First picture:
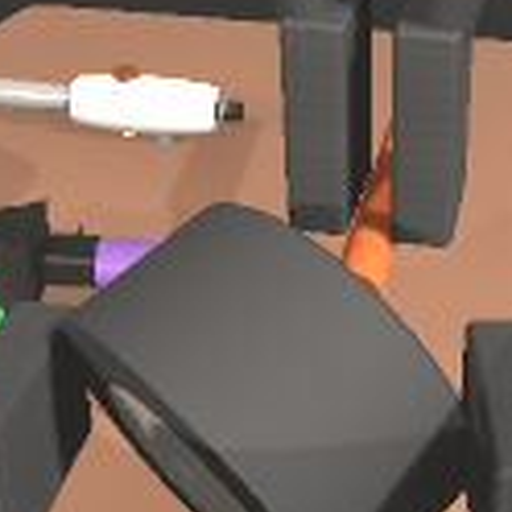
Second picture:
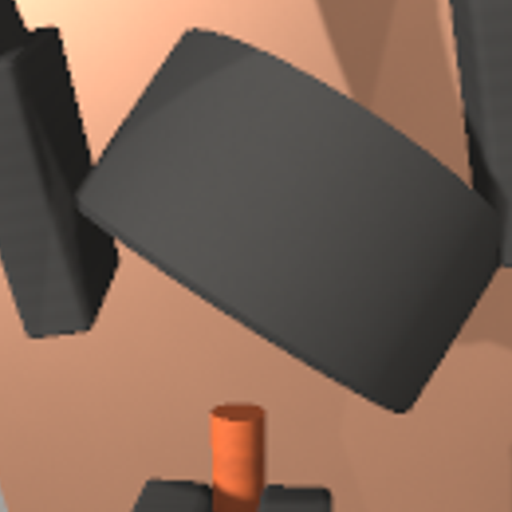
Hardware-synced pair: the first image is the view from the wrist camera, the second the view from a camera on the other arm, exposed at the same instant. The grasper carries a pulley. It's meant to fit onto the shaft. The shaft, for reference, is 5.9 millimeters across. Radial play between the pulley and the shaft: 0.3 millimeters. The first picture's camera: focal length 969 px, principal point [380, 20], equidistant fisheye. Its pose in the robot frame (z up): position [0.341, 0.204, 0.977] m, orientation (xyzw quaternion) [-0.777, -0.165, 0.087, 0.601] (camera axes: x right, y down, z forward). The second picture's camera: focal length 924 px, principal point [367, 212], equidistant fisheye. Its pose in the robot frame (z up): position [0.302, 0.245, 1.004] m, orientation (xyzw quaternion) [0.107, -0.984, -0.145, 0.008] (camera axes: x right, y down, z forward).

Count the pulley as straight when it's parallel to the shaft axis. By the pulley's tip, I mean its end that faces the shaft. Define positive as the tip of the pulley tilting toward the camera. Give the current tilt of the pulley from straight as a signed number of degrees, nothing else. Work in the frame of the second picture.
9.9
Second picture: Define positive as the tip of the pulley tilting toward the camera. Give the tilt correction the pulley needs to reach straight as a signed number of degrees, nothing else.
-9.9
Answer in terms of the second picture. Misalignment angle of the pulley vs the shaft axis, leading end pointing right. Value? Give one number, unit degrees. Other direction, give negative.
-32.3
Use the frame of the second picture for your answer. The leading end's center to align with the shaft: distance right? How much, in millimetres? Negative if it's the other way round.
0
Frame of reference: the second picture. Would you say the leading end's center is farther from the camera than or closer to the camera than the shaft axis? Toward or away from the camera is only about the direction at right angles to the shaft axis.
closer
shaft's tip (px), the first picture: [354, 292]
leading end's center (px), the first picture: [332, 351]
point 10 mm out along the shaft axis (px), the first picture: [335, 351]
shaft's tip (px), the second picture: [238, 411]
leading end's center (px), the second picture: [237, 310]
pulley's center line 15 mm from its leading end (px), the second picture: [315, 188]
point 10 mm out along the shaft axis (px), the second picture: [238, 321]
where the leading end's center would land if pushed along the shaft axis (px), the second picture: [237, 416]
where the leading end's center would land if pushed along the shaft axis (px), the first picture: [354, 283]
